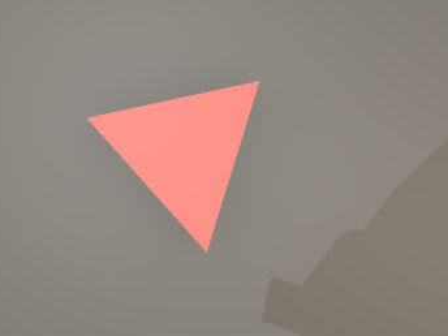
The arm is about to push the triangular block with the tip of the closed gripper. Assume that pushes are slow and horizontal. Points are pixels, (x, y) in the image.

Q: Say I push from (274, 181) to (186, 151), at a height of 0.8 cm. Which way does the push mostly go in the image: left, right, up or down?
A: left

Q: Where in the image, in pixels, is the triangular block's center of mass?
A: (183, 149)

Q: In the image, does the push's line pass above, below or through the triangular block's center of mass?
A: Through it

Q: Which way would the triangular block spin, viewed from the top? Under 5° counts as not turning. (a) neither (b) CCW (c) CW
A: a
